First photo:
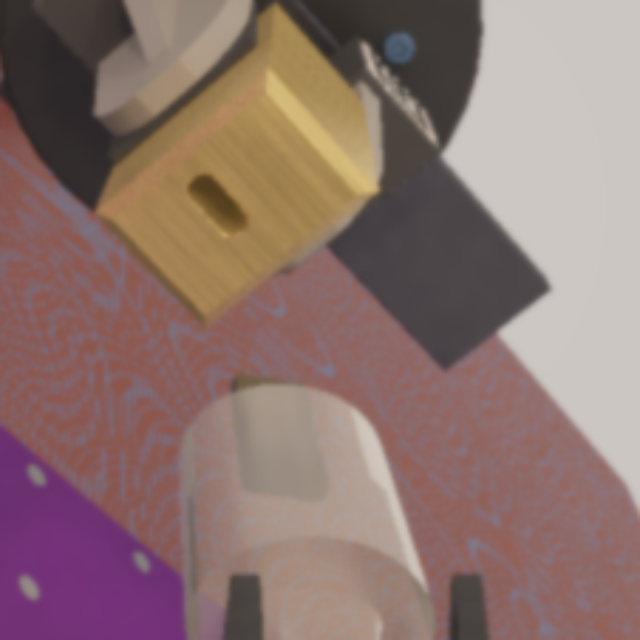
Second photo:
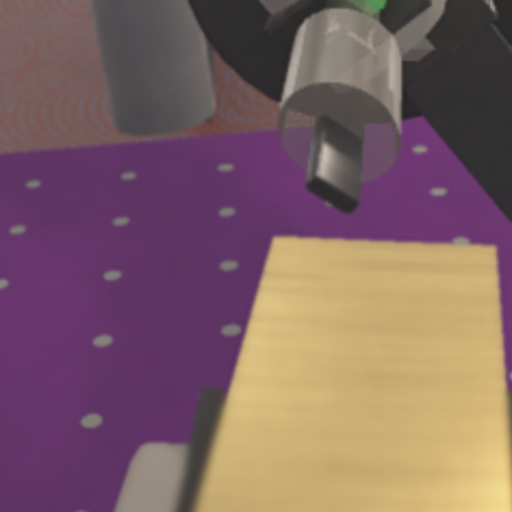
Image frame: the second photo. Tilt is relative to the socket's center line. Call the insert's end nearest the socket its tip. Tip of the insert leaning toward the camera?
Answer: No
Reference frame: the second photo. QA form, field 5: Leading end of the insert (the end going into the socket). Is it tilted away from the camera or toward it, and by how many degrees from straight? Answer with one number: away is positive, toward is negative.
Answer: 5°
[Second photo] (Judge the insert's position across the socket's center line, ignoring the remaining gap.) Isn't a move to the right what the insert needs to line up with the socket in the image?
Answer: Yes
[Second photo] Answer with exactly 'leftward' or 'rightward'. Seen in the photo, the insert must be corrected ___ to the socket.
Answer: rightward
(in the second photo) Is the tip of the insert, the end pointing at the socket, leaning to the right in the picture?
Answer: Yes
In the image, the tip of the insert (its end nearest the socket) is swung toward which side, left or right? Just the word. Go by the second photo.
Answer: right
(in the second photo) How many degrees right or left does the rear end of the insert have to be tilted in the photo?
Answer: 3° right.
